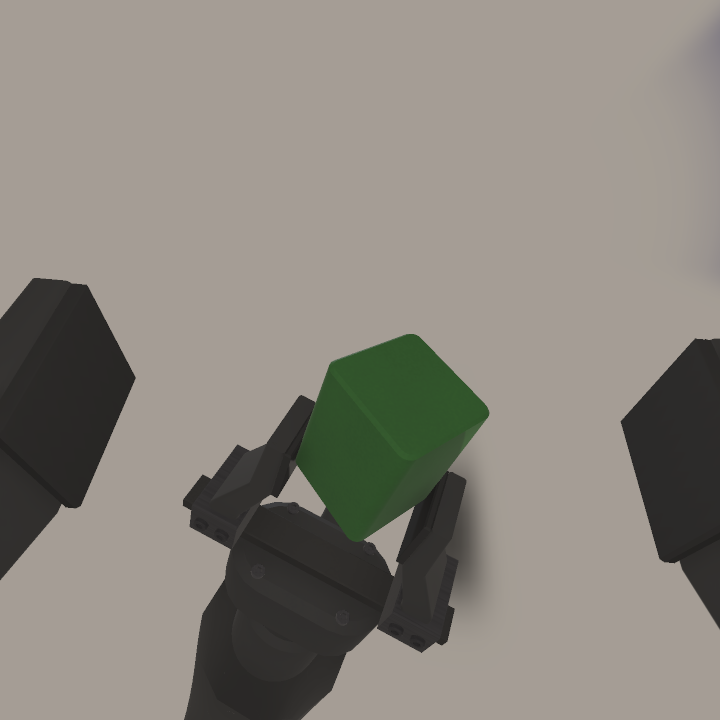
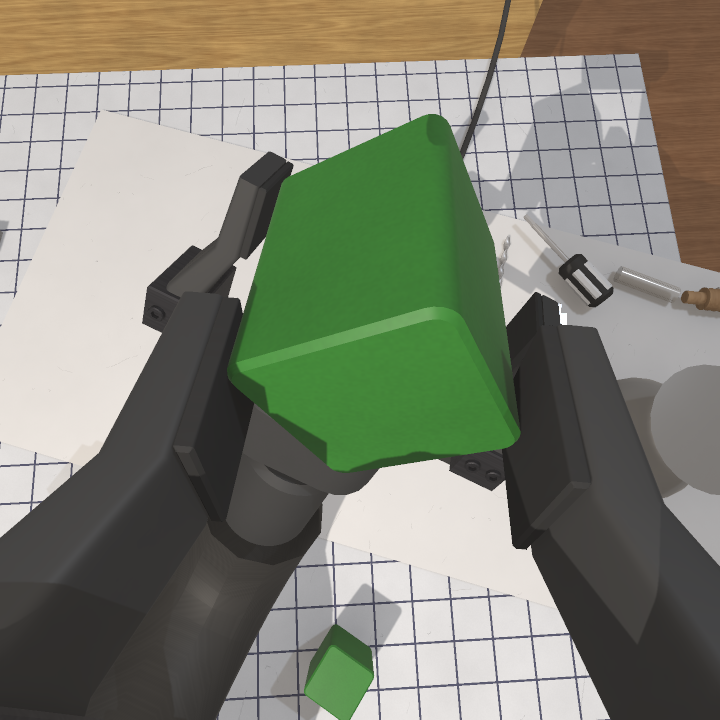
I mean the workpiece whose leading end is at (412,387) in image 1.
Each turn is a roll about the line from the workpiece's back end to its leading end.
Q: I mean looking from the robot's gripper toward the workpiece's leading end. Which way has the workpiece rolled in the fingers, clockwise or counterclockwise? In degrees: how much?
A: 30 degrees counterclockwise
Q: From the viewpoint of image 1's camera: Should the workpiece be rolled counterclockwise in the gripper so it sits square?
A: yes
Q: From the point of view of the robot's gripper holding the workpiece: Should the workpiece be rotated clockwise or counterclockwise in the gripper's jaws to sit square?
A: clockwise
